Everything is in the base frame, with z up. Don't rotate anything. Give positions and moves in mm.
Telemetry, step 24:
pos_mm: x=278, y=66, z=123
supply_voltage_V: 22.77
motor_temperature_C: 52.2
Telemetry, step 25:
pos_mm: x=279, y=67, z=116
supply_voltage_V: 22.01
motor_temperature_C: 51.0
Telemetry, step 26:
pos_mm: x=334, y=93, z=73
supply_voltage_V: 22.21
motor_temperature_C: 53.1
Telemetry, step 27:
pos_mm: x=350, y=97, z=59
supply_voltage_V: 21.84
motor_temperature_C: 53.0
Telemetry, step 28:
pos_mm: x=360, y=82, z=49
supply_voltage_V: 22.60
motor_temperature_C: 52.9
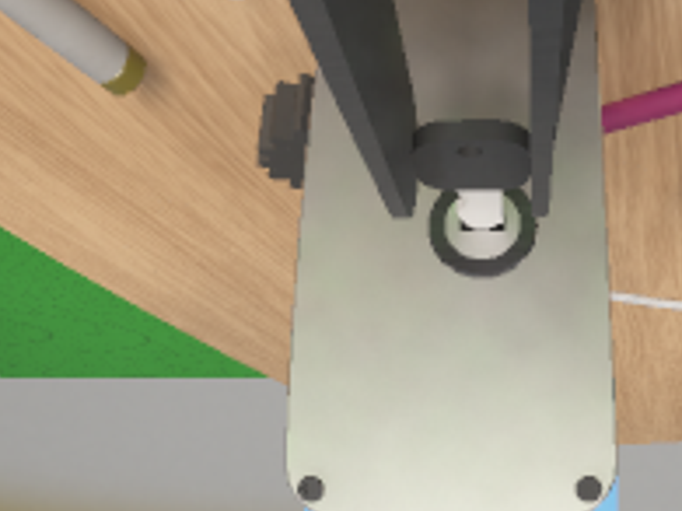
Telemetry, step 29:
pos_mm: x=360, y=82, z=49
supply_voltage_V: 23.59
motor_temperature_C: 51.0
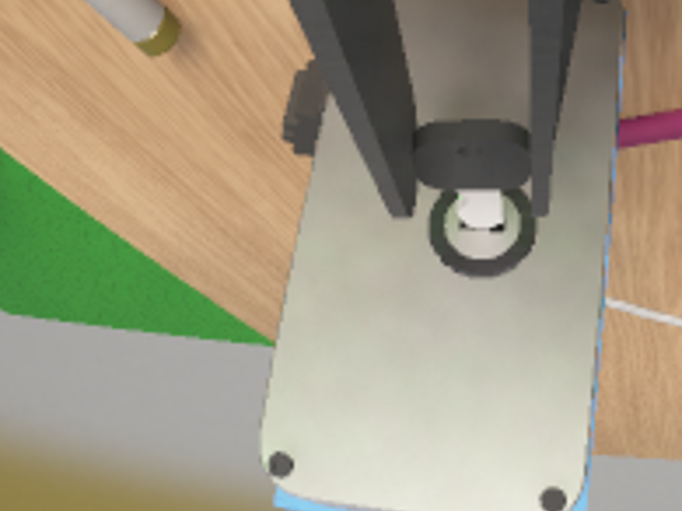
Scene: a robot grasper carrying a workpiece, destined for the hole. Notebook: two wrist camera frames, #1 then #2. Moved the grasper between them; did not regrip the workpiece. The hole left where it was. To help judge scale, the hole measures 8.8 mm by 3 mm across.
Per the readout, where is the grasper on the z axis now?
49 mm
